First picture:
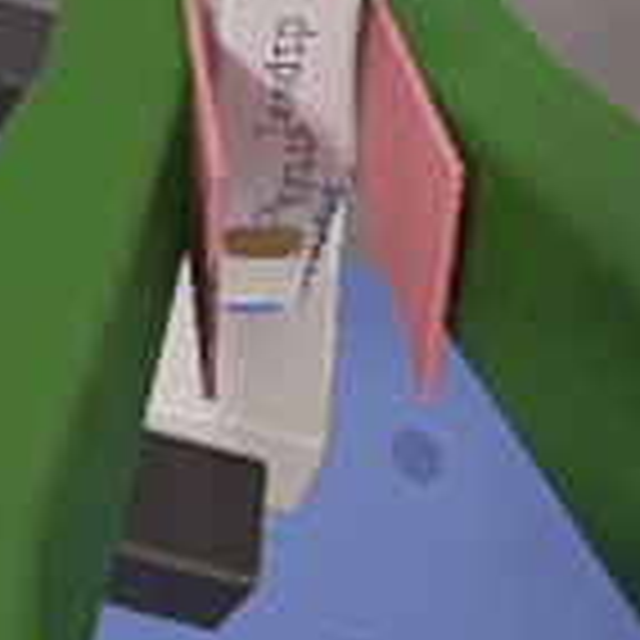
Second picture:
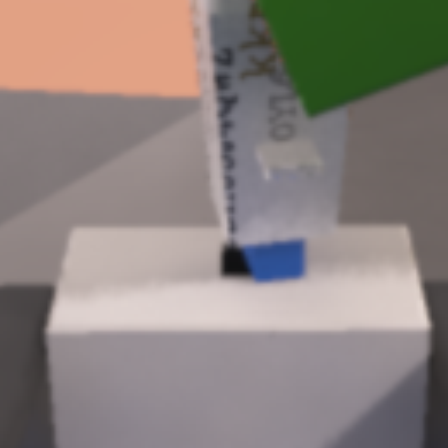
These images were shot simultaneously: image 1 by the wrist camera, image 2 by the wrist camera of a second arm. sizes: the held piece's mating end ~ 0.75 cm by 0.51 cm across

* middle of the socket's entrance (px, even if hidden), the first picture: x=259, y=275
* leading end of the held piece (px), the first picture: x=242, y=290
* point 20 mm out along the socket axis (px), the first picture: x=296, y=164
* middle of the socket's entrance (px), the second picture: x=247, y=259
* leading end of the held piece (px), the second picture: x=272, y=262
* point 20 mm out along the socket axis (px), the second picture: x=245, y=74
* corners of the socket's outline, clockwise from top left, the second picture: x=221, y=242, x=273, y=242, x=274, y=276, x=220, y=277
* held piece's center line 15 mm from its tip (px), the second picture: x=270, y=130
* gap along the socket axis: 0.5 mm
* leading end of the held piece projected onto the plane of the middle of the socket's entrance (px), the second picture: x=272, y=266
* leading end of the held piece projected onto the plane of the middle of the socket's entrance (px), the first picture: x=241, y=292

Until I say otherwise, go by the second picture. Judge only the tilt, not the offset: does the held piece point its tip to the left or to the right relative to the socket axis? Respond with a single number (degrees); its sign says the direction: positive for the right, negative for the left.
0.7

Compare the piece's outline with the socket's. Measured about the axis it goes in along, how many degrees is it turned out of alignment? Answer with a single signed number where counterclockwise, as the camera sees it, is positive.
+10.9 degrees

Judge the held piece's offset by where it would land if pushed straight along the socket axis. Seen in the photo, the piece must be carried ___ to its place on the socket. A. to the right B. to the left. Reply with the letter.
B

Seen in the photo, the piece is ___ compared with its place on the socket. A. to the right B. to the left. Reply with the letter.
A

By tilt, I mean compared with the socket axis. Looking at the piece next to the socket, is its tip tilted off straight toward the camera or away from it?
Its tip is tilted off away from the camera.

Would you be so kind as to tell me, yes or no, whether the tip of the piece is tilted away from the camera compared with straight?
Yes

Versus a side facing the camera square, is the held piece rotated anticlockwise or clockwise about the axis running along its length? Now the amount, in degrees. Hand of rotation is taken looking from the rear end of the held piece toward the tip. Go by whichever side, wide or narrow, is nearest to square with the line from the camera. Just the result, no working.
11.2 degrees anticlockwise

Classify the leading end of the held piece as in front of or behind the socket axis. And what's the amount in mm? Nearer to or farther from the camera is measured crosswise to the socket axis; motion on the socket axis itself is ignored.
1.7 mm in front

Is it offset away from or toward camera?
Toward

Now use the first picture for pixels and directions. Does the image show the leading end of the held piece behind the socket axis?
no

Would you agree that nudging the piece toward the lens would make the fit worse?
Yes

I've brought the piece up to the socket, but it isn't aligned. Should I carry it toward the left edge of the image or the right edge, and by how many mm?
The right edge, 1.3 mm

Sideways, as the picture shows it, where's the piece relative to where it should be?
Too far left
